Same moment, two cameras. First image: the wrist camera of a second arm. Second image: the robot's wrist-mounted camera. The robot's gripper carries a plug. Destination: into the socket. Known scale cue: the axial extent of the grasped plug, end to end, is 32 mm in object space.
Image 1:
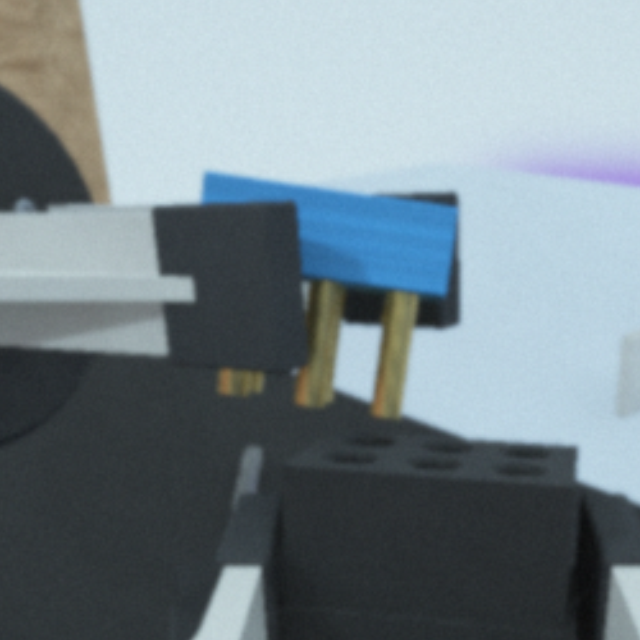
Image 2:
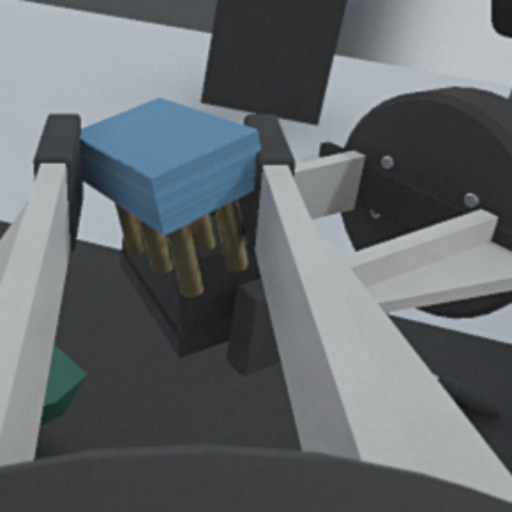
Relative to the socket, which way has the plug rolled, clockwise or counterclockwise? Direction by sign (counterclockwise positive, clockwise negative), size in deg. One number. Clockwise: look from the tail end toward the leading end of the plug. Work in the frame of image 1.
9.0

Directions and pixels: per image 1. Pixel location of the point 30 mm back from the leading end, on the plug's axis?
[337, 211]

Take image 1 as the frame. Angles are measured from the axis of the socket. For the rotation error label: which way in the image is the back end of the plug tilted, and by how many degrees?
Right, 6.6°

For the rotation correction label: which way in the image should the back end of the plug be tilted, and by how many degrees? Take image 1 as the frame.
Left, 6.6°

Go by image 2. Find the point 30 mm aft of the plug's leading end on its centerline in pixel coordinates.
[157, 138]

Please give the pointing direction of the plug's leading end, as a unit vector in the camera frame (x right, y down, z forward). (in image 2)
[0.21, 0.91, 0.36]

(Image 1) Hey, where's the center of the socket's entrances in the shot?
[440, 455]

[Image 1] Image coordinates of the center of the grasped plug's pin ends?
[313, 401]

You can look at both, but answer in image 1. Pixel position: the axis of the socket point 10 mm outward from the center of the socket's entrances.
[443, 387]

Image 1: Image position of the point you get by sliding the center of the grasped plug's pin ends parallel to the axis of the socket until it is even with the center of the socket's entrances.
[313, 429]

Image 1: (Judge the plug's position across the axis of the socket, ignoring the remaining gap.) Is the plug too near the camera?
No

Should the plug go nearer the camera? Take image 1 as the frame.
Yes

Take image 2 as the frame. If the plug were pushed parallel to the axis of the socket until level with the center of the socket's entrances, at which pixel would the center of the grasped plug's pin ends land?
[185, 272]

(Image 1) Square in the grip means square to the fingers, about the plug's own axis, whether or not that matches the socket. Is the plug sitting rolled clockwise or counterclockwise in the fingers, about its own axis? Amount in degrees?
Counterclockwise, 30.8 degrees

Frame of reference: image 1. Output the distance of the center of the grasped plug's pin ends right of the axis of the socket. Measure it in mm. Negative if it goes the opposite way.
-19.8

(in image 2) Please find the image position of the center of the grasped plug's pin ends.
[184, 256]

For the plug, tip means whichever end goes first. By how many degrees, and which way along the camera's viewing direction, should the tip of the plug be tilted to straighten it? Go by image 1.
4.9° away from the camera

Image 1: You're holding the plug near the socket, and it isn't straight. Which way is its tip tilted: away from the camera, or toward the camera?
toward

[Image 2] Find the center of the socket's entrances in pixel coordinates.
[192, 212]
